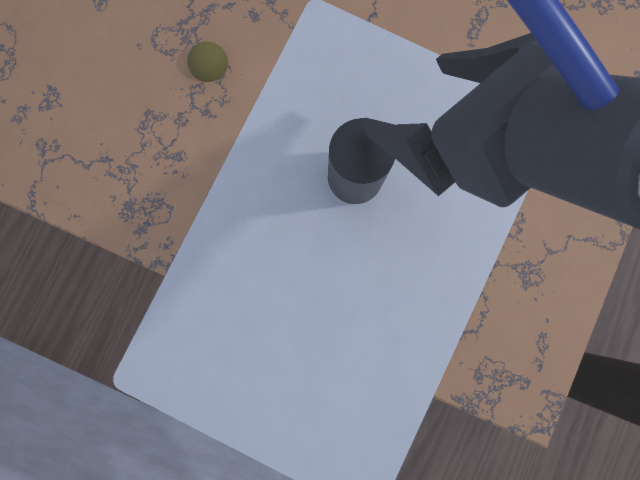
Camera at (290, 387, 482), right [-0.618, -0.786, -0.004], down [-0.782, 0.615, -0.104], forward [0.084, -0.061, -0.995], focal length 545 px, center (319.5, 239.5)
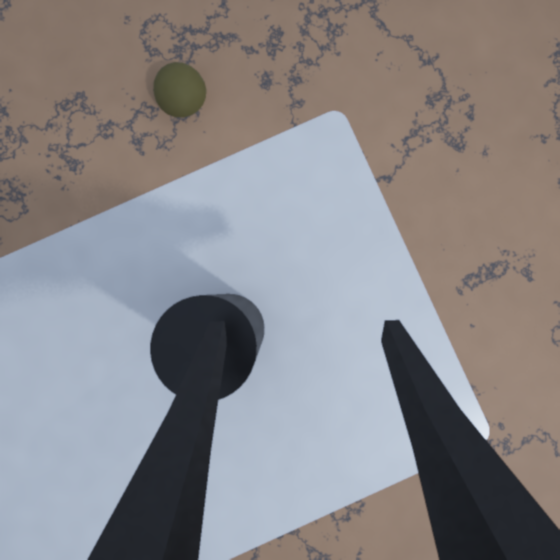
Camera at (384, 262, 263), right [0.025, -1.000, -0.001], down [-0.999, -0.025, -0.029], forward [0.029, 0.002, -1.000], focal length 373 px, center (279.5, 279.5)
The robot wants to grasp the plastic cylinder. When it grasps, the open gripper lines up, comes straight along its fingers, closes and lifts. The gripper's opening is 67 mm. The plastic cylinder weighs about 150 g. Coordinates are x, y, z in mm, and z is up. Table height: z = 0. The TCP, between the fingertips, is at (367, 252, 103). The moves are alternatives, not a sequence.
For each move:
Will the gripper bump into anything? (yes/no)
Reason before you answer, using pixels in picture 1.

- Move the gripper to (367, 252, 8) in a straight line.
Path of the gripper's tip: (404, 95) to (388, 134)
Height above the table: 103 mm to 8 mm
After 12 mm, a finger hits the plastic cylinder at (366, 138).
Answer: yes

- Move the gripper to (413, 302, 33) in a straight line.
Path of the gripper's tip: (404, 95) to (311, 119)
Height above the table: 103 mm to 33 mm
After 16 mm, a finger hits the plastic cylinder at (351, 137).
Answer: yes

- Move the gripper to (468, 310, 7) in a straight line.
Path of the gripper's tip: (404, 95) to (267, 88)
Height above the table: 103 mm to 7 mm
After 19 mm, a finger hits the plastic cylinder at (347, 131).
Answer: yes
